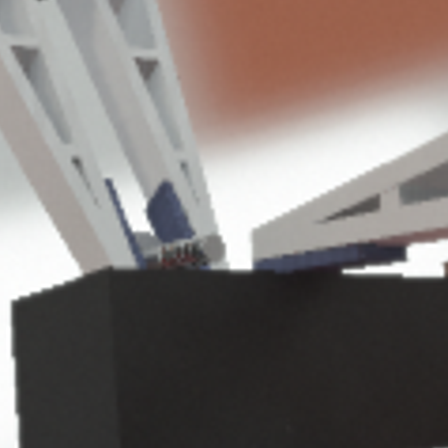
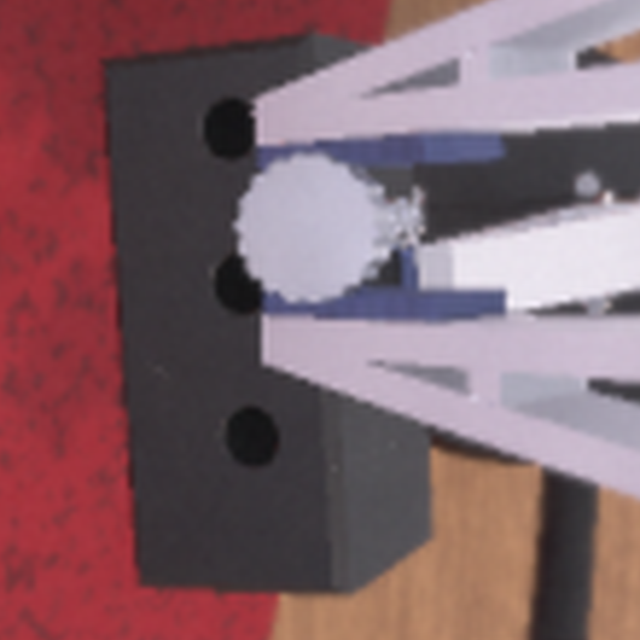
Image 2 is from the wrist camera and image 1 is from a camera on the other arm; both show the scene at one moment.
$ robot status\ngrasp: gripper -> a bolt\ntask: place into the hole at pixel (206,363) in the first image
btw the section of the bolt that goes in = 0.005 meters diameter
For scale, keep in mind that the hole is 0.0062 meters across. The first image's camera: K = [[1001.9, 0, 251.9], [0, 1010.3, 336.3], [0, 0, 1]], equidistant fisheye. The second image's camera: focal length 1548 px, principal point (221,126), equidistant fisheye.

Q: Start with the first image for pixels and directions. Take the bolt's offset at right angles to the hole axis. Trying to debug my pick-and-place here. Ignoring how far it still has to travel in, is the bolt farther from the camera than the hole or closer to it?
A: Farther
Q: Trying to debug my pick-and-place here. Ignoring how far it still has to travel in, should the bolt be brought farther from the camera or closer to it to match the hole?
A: Closer
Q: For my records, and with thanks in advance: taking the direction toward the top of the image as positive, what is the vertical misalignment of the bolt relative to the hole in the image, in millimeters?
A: +17.5 mm
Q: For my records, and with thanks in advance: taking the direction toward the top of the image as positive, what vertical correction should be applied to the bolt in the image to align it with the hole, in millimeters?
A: -17.5 mm
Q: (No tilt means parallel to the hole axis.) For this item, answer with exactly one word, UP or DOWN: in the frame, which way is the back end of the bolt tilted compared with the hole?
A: UP
